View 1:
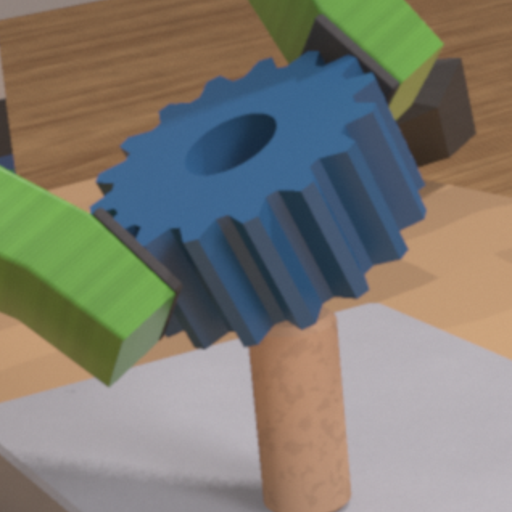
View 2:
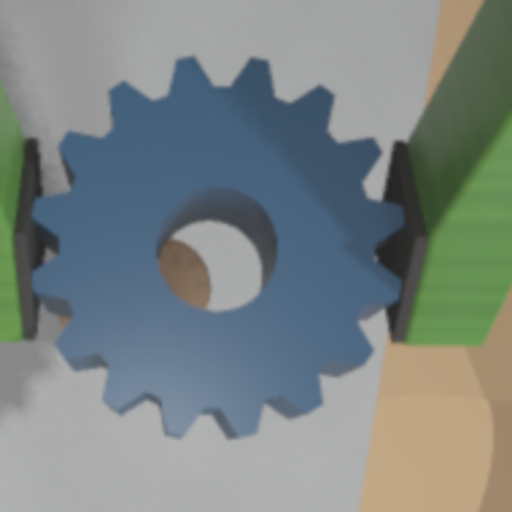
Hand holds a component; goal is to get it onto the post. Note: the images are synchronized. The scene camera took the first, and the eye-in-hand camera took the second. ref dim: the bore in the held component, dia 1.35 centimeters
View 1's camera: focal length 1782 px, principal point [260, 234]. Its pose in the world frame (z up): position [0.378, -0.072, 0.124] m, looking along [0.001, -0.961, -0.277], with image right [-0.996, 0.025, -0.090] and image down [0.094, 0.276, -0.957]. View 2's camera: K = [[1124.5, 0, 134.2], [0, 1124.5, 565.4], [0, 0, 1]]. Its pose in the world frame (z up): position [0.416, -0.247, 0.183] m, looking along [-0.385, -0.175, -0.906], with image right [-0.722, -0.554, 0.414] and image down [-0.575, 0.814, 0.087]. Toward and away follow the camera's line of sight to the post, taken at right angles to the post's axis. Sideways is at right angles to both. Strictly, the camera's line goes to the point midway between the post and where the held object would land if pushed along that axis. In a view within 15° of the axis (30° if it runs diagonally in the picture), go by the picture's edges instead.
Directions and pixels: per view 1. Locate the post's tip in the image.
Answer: [290, 314]
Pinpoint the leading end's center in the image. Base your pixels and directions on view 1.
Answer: [285, 246]
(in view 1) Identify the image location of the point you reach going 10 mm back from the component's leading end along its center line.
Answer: [255, 189]
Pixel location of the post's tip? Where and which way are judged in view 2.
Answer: [173, 285]
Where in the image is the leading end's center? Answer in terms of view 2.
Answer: [208, 275]
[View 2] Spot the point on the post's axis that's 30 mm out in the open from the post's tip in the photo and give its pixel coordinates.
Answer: [293, 247]
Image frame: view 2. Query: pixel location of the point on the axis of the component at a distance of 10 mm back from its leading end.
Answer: [213, 261]
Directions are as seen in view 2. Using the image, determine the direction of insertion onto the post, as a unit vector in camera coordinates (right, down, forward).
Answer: [-0.41, -0.09, 0.91]
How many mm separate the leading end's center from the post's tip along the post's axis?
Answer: 10.1 mm
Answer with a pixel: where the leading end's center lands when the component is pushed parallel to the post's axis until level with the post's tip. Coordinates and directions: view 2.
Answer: [173, 286]
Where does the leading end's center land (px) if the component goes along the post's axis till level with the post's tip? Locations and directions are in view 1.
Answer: [291, 315]
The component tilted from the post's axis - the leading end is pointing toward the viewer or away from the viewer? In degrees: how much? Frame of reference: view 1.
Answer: 16° away
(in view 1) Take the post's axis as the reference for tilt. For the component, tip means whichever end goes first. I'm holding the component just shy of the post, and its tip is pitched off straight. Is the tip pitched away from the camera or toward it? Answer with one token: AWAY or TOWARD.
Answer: AWAY
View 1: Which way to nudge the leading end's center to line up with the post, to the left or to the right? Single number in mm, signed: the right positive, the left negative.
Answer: -0.1
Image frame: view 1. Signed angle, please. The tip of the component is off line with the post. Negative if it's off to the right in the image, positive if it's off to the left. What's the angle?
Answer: -20°
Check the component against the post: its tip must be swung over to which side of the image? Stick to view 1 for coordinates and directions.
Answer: Left
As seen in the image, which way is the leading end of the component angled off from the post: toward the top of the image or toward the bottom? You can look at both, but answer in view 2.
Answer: bottom
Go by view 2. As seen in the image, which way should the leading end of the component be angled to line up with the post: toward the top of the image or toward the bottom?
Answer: top
